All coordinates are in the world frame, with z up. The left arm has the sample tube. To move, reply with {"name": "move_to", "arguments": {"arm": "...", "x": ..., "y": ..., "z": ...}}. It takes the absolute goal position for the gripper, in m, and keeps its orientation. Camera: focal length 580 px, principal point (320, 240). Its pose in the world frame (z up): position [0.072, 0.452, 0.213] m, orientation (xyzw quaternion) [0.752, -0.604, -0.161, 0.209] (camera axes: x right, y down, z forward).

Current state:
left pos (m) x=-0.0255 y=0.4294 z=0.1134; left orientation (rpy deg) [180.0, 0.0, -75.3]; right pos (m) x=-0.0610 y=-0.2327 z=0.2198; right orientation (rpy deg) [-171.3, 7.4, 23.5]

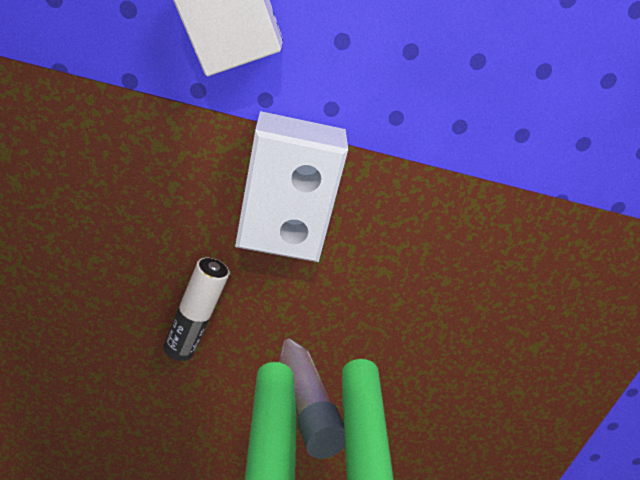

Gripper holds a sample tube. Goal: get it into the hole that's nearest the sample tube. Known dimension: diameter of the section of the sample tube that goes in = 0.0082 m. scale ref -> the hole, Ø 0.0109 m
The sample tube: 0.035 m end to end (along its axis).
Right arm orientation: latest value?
[-171.3, 7.4, 23.5]
